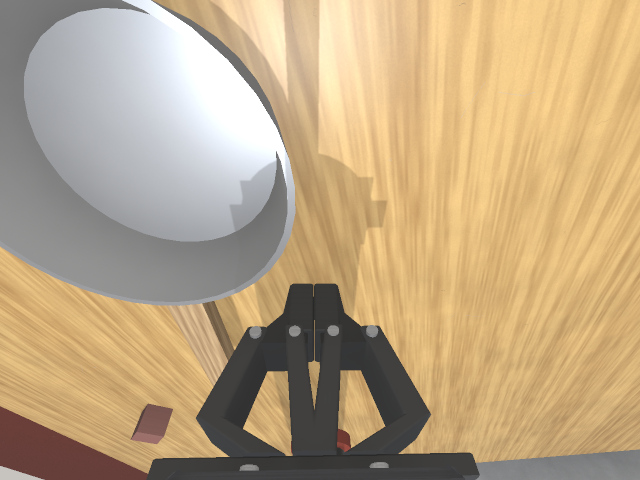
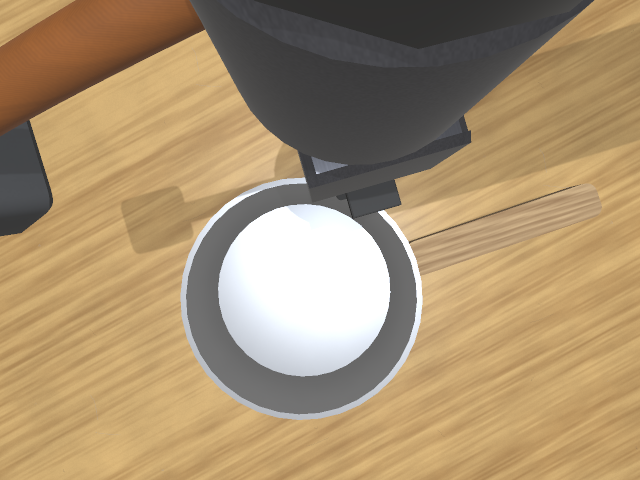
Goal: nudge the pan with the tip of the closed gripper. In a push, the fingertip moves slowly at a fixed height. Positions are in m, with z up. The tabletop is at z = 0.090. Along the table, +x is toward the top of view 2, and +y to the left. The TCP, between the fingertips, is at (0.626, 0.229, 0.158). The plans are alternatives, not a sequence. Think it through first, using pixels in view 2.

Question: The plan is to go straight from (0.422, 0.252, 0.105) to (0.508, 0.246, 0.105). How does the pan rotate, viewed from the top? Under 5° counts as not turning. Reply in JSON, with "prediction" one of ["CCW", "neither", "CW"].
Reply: Center of mass: (315, 288)
Path: (302, 451) to (310, 329)
Looking along the push, its line passes 0.002 m left of the center of mass.
That leaves almost no lever to turn it.
Answer: {"prediction": "neither"}

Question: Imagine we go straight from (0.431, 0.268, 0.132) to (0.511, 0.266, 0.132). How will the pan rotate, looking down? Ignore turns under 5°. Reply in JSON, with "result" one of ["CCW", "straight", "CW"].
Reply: Center of mass: (315, 288)
Path: (275, 459) to (278, 333)
Looking along the push, its line passes 0.023 m left of the center of mass.
Pushing on the left turns it clockwise.
Answer: {"result": "CW"}
